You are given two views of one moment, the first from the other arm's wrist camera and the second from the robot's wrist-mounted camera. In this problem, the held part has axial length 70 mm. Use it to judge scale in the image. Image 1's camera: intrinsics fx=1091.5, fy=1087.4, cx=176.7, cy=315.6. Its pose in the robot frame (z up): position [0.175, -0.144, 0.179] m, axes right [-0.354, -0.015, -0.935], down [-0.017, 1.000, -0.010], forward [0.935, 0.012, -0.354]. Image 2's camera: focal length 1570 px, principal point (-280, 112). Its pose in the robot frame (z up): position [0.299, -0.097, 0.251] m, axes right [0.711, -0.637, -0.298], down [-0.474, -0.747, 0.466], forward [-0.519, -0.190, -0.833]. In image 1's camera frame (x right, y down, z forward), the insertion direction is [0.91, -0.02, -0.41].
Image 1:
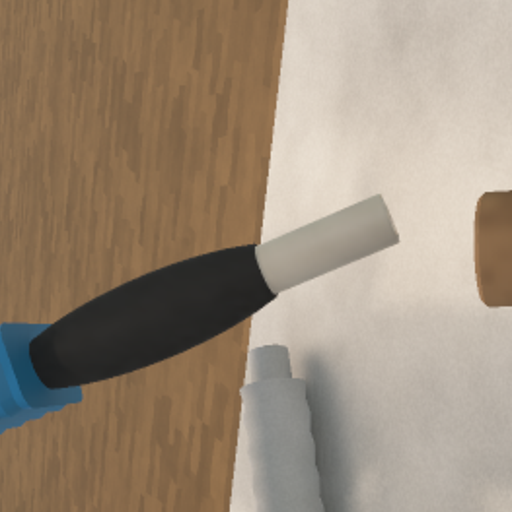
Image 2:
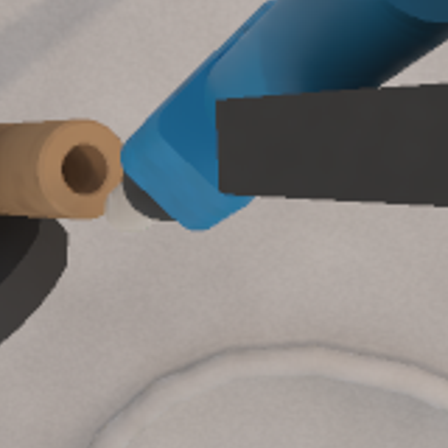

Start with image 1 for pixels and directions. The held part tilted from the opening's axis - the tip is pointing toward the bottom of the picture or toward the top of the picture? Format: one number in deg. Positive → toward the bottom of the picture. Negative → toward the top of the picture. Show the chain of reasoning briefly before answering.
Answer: Tip at (390, 217)
30 mm back along its center line: (67, 354)
If it were straight, that would be at (64, 236)
The difference has a component of 115.7 px toward the bottom of the picture
At about 11.14 px/mm, that's 115.7 / 11.14 = 10.4 mm
Its tail end leans asin(10.4 / 30) = 20° that way, so its tip points toward the top of the picture
So: -20

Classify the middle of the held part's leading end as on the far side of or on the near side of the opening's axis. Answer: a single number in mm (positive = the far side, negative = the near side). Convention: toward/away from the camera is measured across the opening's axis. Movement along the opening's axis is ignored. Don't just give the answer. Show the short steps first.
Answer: Image 1: tip at (390, 217), opening at (482, 249)
Image 2: tip at (129, 209), opening at (86, 169)
Let g be the gap along the axis, d the offset away from image 1's camera, and s the offset downward in image 1
s ≈ -2.9 mm
In image 1 it looks 7.0 mm out along the axis: 0.99 g - 0.15 d = 7.0
In image 2 it looks 3.6 mm out along the axis: 0.48 g + 0.69 d - 0.54 s = 3.6
Solving: g = 6.8 mm, d = -1.8 mm
So: -1.8

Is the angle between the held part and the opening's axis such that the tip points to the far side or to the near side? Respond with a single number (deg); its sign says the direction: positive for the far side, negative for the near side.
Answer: 9
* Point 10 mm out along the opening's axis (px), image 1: (358, 255)
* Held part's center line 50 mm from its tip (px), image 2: (299, 66)
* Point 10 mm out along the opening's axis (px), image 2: (144, 169)
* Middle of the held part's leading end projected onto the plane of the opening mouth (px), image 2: (90, 207)
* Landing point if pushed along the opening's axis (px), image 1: (477, 212)

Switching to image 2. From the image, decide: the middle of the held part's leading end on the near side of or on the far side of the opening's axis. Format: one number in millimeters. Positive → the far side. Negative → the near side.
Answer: 0.5
